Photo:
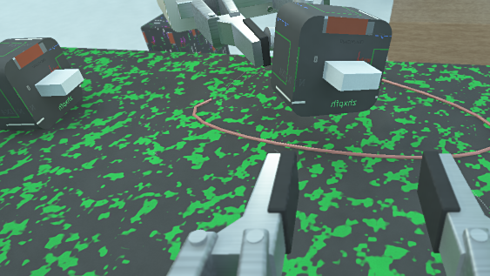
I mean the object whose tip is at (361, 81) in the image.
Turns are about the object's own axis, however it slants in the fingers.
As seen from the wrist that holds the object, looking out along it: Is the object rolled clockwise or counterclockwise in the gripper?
Counterclockwise
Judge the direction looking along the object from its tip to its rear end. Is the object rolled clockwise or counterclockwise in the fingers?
Clockwise
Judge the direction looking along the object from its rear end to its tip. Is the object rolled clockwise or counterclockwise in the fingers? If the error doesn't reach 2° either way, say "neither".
Counterclockwise
